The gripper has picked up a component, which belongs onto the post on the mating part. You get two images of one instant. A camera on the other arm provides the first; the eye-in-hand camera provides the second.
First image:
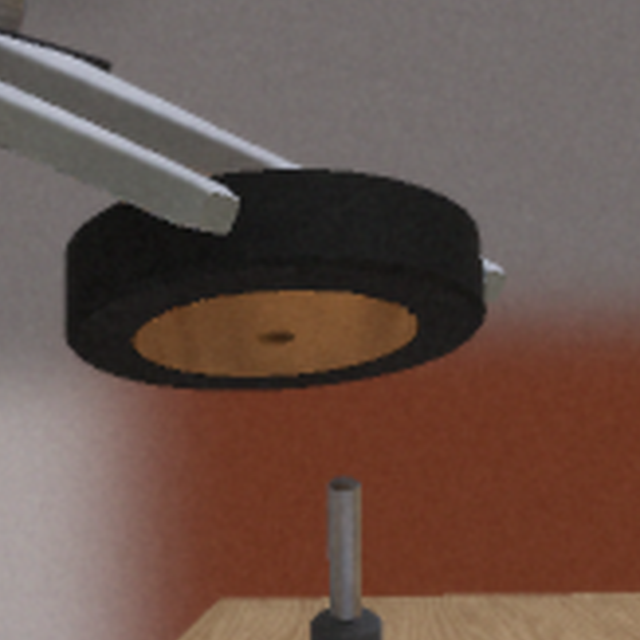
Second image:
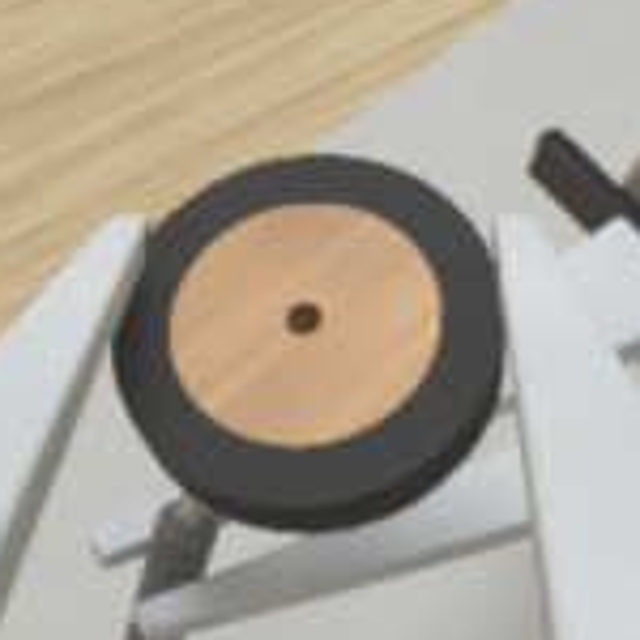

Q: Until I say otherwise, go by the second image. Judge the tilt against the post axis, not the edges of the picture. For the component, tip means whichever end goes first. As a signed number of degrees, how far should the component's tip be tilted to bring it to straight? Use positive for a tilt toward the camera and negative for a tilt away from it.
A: +25°
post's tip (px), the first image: (344, 479)
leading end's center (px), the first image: (276, 337)
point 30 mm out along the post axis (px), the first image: (341, 218)
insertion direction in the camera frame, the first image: [-0.01, 0.90, 0.43]
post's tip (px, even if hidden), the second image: (214, 433)
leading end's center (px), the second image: (315, 357)
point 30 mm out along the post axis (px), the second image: (268, 253)
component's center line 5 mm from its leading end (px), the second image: (309, 337)
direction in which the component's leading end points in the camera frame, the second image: [0.09, 0.55, 0.83]
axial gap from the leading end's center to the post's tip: 18.0 mm
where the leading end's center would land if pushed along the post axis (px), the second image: (280, 458)
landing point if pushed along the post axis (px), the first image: (280, 496)

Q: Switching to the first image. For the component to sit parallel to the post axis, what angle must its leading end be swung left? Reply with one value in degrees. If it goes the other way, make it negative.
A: +2

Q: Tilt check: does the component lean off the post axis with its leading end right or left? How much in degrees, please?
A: 2° right
